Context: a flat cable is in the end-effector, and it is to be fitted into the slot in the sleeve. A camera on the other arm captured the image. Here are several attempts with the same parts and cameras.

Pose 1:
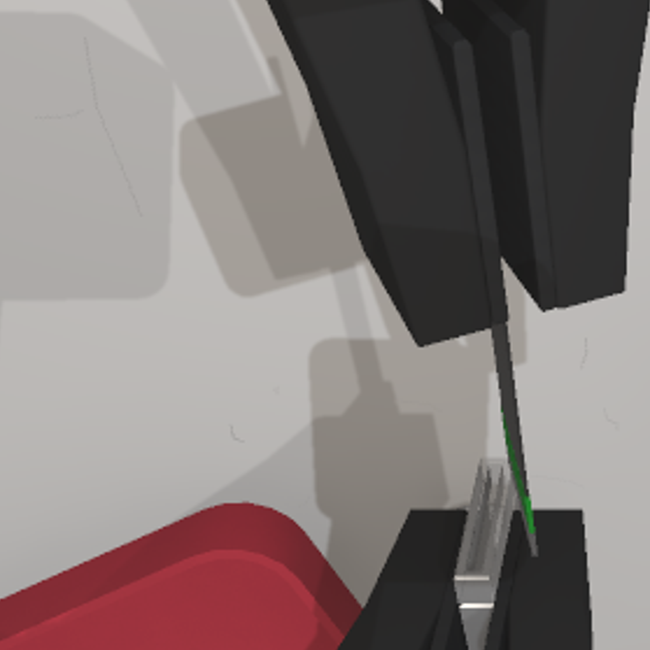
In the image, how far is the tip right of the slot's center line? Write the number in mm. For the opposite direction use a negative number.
5.2
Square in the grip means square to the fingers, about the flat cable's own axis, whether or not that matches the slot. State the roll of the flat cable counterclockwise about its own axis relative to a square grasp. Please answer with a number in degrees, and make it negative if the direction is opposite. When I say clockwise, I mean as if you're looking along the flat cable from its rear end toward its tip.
-10.8
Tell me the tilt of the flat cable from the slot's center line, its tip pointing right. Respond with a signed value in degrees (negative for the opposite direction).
-0.6
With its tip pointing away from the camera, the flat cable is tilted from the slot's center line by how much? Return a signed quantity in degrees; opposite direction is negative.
-2.9
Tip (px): (522, 506)

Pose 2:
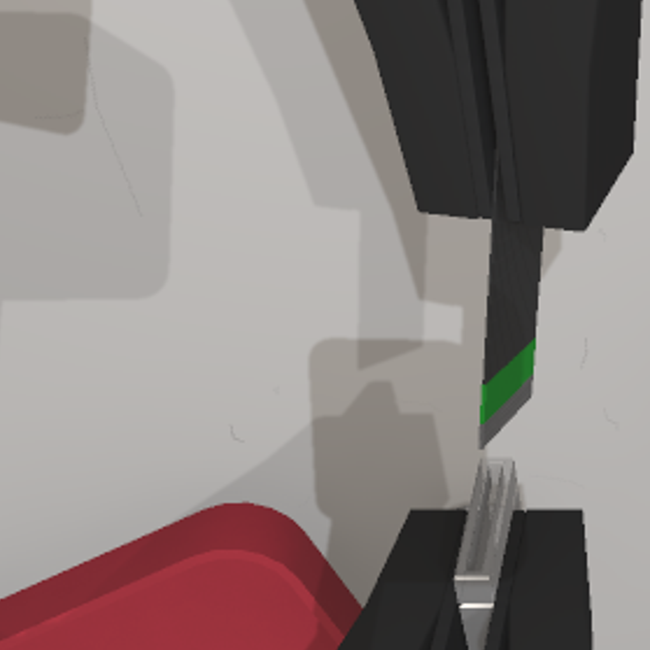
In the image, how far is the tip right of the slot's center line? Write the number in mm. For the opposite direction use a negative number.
5.2
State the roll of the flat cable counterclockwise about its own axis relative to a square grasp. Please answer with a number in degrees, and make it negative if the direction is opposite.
0.7
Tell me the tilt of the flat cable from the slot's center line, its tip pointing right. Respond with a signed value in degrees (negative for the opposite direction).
-11.3
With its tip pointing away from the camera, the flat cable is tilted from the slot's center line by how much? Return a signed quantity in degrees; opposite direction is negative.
-11.9
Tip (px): (506, 421)

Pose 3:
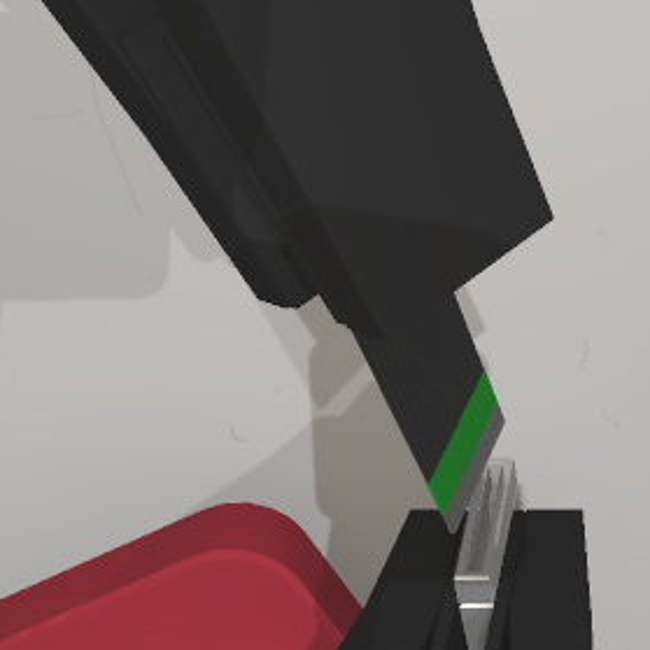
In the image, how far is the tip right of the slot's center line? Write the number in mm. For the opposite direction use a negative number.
0.1
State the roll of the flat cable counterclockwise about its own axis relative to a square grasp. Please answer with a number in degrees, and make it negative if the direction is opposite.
29.3
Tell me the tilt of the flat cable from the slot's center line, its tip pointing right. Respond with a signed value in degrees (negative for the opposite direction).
9.7
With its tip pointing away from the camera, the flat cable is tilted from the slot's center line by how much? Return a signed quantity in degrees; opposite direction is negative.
3.6
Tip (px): (479, 475)

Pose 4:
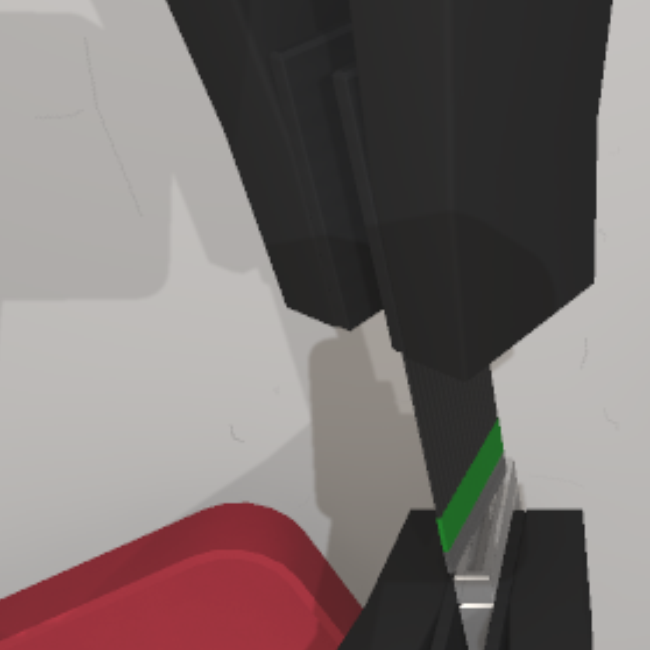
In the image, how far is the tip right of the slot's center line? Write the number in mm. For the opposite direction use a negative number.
-1.0
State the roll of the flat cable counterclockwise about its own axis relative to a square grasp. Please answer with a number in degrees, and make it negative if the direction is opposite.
19.2
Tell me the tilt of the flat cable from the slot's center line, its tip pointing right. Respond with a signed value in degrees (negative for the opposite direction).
-0.2
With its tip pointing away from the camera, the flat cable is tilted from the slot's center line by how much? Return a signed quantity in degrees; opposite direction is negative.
0.2
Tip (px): (479, 520)
